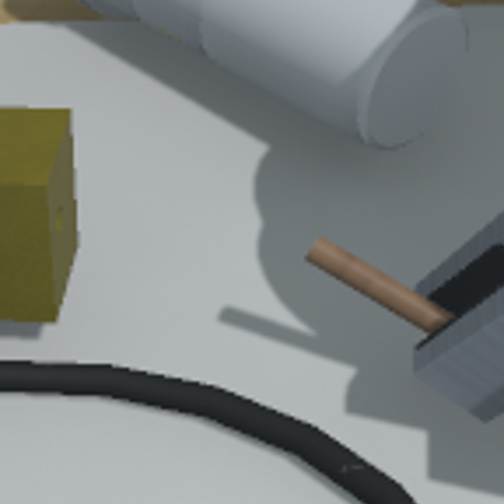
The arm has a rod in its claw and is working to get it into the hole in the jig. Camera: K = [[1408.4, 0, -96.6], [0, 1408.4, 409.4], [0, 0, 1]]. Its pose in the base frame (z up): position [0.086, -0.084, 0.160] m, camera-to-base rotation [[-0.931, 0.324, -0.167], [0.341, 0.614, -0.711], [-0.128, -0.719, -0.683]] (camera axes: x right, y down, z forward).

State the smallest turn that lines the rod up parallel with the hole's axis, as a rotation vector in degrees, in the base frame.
[12, 17, 19]
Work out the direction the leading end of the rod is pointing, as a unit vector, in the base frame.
[0.54, -0.76, 0.35]
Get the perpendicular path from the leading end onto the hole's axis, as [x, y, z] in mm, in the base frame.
[-2.1, -2.9, 0.1]
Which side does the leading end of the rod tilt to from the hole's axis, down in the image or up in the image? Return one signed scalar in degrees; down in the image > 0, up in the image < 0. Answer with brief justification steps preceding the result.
Leading end at (312,247)
20 mm back along its center line: (428,316)
If it were straight, that would be at (450,255)
The difference has a component of 63.0 px down in the image
At about 6.71 px/mm, that's 63.0 / 6.71 = 9.4 mm
Its back end leans asin(9.4 / 20) = 28° that way, so its leading end points up in the image
Answer: -28
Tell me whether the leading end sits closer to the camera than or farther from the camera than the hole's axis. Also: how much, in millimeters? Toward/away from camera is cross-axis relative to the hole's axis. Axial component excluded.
Can't tell exactly from this view: probably between 12.0 mm closer and 2.0 mm farther. A closer look or another angle would help.
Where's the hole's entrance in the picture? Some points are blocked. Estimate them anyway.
(59,220)
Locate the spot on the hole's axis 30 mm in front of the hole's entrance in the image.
(248,229)
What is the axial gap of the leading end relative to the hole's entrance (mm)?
39.9 mm
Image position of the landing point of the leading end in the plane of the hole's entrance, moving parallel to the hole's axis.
(55,233)
